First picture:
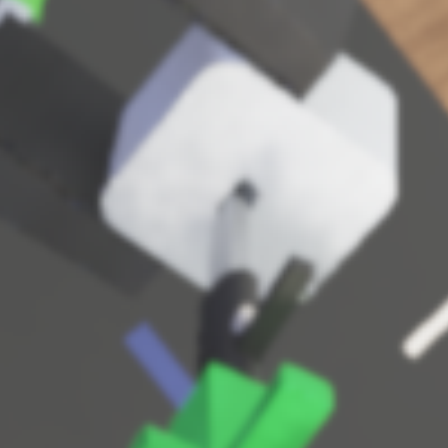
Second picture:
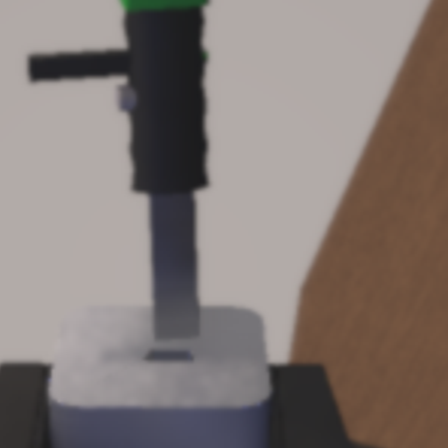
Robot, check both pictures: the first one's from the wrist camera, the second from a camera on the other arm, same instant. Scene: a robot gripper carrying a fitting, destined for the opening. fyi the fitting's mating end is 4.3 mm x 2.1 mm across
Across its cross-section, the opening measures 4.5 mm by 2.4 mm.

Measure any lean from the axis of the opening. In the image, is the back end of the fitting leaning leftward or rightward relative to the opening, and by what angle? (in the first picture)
Rightward, 3.1°
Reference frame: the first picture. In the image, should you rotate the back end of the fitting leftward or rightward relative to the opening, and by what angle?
Leftward, 3.1°
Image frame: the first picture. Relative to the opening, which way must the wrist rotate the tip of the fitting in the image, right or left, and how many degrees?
Right, 3.1 degrees
